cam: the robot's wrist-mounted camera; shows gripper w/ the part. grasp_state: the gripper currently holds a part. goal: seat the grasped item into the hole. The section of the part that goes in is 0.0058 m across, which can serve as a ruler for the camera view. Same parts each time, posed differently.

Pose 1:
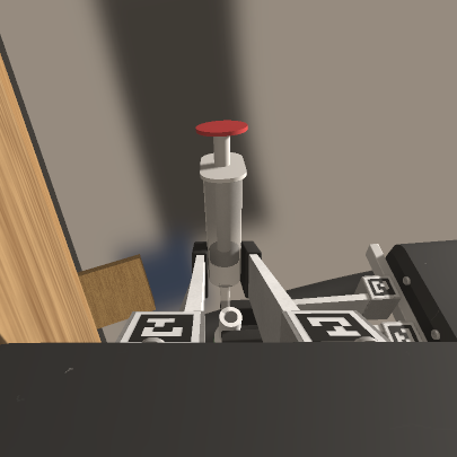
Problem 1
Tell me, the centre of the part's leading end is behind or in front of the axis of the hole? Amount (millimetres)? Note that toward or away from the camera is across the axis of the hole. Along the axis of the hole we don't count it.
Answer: In front, 0.7 mm
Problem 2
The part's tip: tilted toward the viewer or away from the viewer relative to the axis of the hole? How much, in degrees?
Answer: Toward, 14.0°
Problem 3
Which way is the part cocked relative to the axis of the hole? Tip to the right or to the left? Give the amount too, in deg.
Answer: Right, 3.7°
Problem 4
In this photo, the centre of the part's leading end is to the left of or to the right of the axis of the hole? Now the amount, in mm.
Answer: Left, 3.3 mm
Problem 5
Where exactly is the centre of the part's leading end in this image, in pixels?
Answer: (225, 310)
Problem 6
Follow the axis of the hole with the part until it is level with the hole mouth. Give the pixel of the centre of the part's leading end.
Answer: (225, 317)

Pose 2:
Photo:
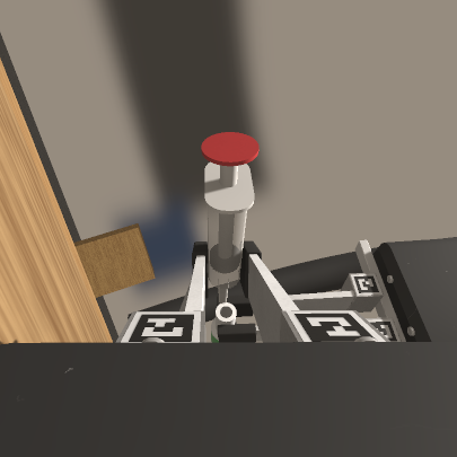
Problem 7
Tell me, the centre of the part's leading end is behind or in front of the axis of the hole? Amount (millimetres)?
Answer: In front, 1.0 mm
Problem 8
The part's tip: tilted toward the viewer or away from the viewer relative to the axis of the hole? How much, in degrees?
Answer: Toward, 6.0°
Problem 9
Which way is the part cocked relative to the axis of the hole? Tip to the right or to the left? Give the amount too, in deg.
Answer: Right, 1.0°
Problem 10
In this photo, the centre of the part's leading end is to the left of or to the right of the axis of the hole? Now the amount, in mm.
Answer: Left, 2.6 mm
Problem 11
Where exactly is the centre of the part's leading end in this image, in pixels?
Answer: (222, 300)
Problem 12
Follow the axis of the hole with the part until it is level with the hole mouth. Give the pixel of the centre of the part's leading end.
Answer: (221, 312)

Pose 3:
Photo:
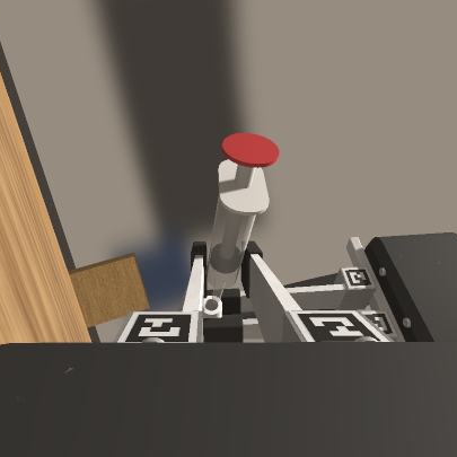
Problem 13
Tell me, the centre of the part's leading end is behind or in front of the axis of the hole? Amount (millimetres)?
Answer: Behind, 0.5 mm
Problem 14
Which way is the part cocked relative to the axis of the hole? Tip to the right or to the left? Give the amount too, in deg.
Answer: Left, 5.4°
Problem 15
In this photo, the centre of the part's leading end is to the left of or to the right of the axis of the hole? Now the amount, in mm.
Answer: Right, 2.5 mm
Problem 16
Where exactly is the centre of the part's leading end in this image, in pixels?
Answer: (215, 300)
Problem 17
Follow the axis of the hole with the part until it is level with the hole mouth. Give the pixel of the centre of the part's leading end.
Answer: (215, 304)

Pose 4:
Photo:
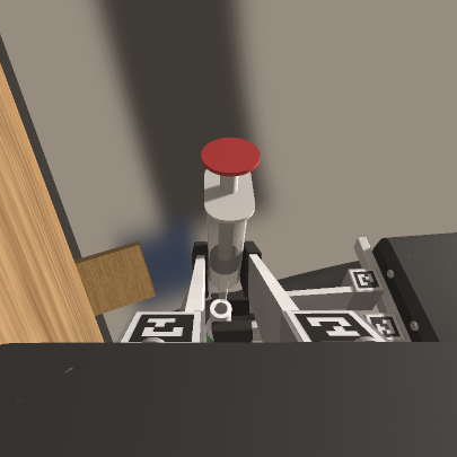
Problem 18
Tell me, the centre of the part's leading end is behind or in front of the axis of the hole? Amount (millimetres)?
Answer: Behind, 2.2 mm
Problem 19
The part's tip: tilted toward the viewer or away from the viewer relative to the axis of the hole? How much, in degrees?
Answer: Away, 1.1°
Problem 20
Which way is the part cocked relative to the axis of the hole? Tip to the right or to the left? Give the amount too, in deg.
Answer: 0.0°
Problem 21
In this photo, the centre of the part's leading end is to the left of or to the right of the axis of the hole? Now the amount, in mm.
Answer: Right, 0.8 mm
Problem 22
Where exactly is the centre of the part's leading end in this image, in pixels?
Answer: (222, 298)
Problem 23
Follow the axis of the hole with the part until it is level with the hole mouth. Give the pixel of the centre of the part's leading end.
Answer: (222, 305)

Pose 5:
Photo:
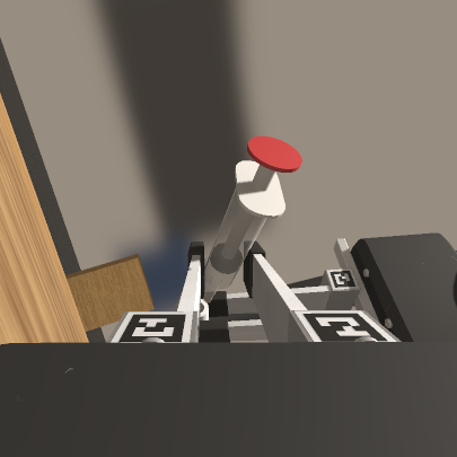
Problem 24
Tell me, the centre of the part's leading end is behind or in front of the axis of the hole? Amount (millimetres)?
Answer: In front, 0.4 mm
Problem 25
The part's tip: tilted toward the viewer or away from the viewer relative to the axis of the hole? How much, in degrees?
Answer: Away, 1.1°
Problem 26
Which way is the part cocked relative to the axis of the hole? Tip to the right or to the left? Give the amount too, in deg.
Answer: Left, 14.6°
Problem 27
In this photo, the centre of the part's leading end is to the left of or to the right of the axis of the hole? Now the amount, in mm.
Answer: Right, 5.8 mm
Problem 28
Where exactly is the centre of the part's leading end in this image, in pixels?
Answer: (206, 299)
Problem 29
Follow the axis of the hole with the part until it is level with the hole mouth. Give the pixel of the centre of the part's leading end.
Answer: (207, 307)

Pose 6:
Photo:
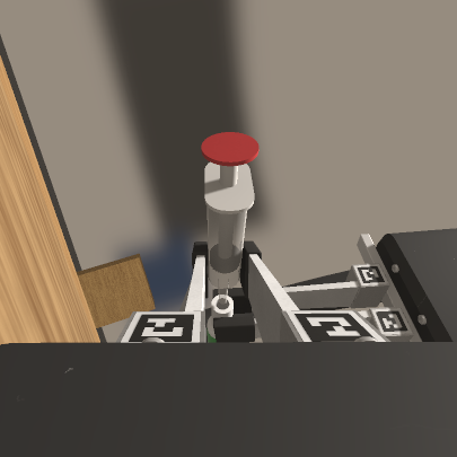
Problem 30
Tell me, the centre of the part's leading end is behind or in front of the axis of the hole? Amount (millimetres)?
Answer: 0.0 mm
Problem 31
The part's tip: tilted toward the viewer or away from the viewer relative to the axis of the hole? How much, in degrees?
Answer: 0.0°
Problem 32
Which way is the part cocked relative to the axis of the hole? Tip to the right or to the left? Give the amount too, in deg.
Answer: 0.0°
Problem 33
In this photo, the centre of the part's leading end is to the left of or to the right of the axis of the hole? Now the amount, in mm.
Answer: 0.0 mm
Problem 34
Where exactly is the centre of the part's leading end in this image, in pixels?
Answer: (222, 300)
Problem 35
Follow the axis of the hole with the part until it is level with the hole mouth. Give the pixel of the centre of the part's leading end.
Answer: (222, 303)
